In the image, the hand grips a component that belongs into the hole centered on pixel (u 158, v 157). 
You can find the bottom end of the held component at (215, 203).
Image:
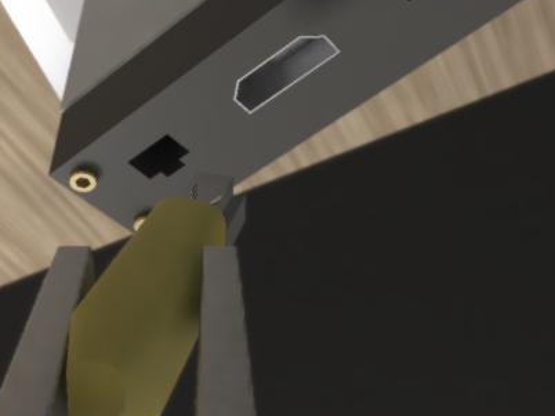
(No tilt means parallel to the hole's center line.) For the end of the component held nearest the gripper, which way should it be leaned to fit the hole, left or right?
right

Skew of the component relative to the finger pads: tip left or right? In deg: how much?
14° right

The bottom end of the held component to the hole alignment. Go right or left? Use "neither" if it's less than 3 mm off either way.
left

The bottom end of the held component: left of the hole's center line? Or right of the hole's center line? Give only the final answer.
right

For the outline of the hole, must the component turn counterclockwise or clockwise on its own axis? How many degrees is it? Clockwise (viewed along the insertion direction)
50° clockwise

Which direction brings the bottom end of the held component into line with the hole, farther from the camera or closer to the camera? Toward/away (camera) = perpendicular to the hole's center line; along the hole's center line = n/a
farther

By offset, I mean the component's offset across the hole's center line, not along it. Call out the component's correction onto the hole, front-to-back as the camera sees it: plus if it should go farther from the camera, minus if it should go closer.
+14.5 mm

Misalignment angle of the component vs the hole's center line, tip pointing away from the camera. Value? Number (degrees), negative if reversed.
20

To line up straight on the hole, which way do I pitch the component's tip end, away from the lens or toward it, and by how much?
Toward the lens, 20°

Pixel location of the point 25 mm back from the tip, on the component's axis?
(169, 277)

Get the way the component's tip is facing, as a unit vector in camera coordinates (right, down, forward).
[0.25, -0.28, 0.93]

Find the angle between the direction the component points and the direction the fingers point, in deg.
18

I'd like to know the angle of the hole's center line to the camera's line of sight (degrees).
43

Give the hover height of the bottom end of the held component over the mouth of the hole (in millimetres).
27.4

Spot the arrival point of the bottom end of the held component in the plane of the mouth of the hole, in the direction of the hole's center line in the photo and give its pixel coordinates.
(212, 106)
